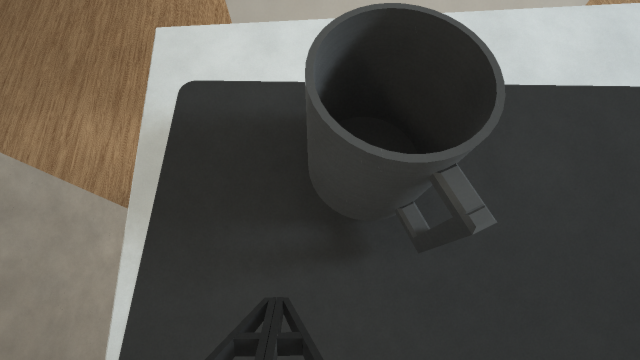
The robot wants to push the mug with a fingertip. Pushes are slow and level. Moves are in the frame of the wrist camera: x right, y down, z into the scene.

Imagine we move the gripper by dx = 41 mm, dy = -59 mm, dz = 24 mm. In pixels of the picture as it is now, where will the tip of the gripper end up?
(379, 142)

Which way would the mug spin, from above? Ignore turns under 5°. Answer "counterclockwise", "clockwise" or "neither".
neither
